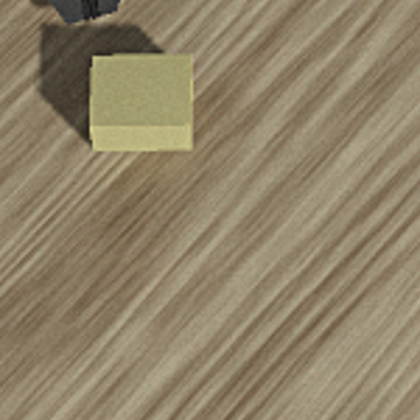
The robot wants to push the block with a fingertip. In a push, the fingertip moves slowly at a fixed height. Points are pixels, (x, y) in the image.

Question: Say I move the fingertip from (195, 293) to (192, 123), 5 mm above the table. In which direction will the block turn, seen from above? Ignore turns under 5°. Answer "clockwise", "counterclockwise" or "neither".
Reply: counterclockwise
